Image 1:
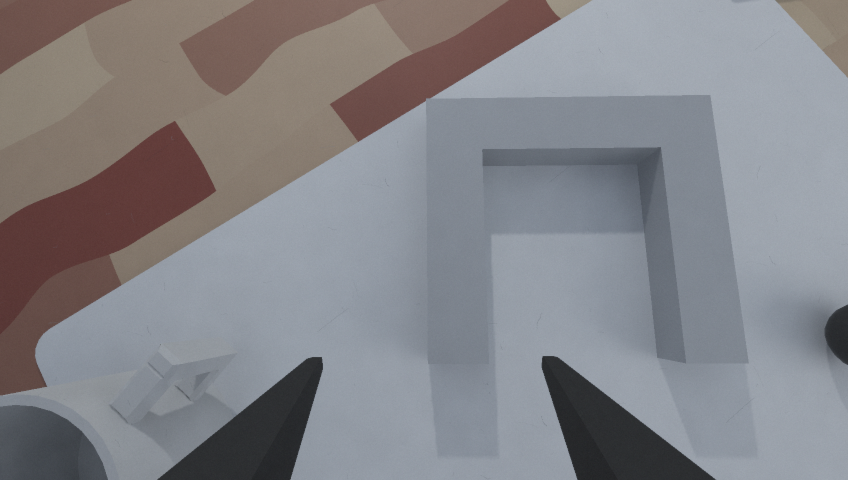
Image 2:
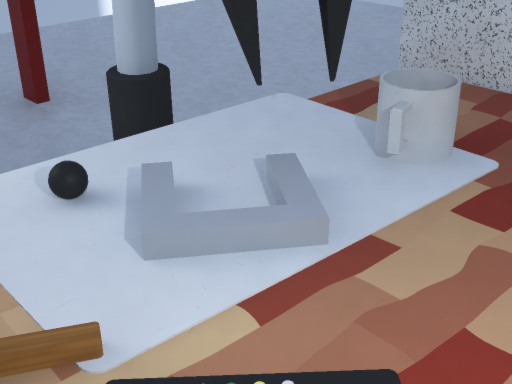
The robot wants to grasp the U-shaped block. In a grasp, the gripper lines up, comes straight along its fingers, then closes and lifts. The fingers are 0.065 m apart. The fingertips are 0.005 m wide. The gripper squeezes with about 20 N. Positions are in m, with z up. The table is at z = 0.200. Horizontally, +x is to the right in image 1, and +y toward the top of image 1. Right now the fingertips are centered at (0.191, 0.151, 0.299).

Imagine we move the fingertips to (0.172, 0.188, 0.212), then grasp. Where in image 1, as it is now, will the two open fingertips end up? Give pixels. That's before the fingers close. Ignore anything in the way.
(333, 269) and (456, 268)

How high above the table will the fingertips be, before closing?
0.012 m

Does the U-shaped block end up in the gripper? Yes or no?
No
